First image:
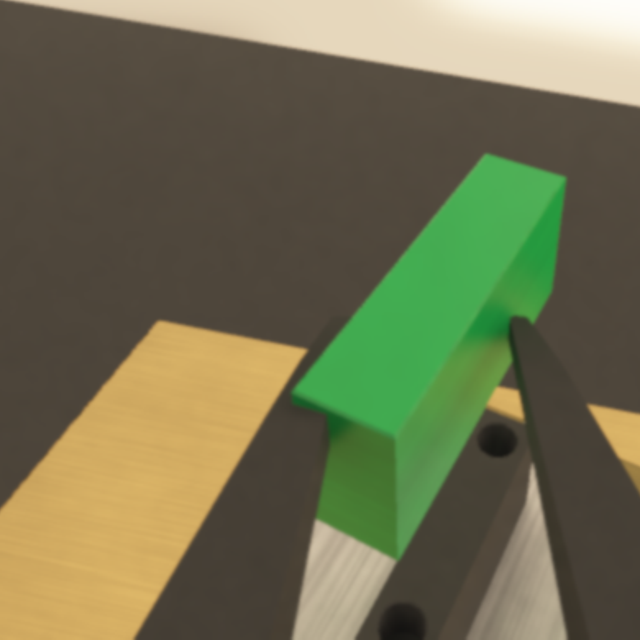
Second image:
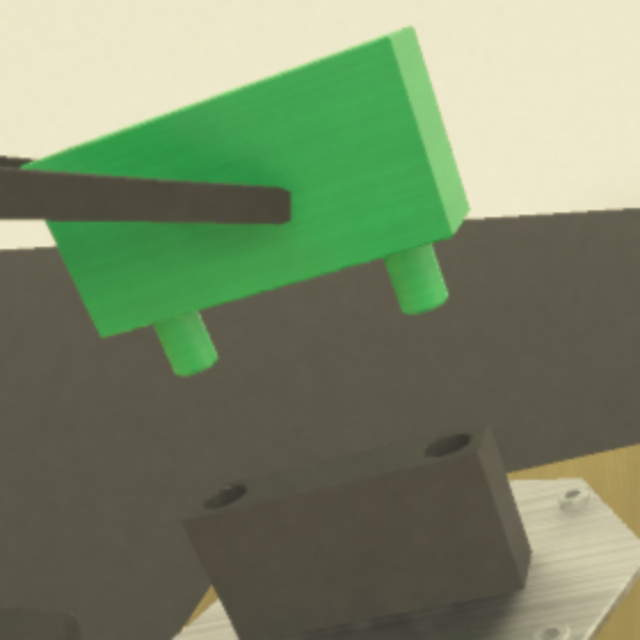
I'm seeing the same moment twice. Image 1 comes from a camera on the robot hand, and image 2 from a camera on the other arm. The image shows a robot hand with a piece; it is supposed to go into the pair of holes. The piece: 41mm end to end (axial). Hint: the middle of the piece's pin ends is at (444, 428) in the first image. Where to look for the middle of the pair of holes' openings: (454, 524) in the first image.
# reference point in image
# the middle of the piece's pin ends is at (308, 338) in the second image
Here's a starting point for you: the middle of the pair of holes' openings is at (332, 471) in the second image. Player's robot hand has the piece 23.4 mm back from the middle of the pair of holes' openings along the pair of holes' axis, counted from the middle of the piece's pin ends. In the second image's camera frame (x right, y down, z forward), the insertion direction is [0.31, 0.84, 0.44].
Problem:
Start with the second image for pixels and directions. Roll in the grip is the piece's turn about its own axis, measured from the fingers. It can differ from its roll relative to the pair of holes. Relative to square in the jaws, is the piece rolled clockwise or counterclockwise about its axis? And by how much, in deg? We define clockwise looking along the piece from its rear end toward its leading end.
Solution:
clockwise, 27 deg
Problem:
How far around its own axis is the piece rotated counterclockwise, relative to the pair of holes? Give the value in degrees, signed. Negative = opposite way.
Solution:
-1
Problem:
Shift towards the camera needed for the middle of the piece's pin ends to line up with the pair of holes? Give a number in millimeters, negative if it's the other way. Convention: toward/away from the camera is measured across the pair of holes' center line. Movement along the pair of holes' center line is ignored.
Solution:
2.7
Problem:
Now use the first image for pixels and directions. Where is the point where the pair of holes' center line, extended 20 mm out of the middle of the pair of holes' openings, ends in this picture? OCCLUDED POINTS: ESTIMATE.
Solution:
(457, 462)
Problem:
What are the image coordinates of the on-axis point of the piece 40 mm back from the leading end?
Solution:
(449, 271)
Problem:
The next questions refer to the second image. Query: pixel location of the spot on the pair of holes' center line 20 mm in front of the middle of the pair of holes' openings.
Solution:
(290, 370)
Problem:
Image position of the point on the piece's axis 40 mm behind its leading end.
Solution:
(214, 102)
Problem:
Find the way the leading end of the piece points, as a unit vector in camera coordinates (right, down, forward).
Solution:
[0.31, 0.84, 0.44]
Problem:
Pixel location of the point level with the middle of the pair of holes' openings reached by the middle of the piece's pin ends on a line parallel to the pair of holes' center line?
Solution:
(355, 456)
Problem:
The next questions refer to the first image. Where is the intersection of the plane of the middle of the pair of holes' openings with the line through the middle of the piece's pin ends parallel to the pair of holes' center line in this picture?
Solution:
(441, 501)
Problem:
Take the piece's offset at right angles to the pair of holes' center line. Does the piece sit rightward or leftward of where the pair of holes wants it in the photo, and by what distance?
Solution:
Leftward, 2.7 mm
